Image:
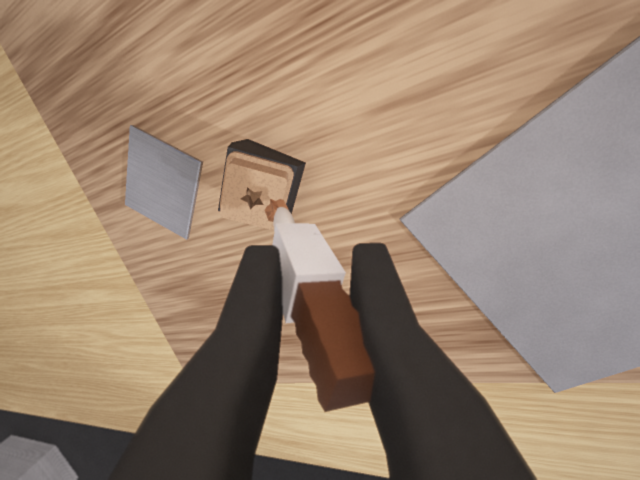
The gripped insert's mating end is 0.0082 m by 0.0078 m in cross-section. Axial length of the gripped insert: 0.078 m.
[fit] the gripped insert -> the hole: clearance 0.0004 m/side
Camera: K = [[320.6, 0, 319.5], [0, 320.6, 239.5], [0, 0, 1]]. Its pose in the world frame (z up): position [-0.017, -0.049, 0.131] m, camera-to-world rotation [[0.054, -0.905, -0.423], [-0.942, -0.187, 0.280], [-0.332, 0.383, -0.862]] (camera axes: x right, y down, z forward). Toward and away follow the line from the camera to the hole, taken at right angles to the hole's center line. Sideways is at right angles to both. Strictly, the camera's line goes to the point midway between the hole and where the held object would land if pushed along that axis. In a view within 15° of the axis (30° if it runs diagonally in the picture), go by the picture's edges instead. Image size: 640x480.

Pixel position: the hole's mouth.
[252, 198]
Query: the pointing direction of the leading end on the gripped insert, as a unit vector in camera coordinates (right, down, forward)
[-0.32, -0.56, 0.76]
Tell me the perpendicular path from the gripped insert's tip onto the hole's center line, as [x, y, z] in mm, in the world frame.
[-0.3, 8.6, 3.3]
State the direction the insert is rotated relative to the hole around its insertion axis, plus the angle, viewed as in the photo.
counterclockwise, 5°
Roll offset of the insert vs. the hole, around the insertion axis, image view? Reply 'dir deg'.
ccw 5
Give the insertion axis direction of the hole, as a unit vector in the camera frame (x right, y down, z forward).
[-0.02, -0.51, 0.86]
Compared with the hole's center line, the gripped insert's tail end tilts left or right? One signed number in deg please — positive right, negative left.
+18
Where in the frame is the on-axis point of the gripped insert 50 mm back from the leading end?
[313, 295]
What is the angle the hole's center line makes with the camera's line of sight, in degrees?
25°
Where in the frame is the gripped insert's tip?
[274, 204]
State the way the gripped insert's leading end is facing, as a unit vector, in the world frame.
[0.17, 0.62, -0.77]
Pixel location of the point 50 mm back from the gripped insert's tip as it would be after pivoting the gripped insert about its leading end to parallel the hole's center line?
[254, 287]
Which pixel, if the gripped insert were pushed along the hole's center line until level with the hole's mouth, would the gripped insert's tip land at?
[275, 198]
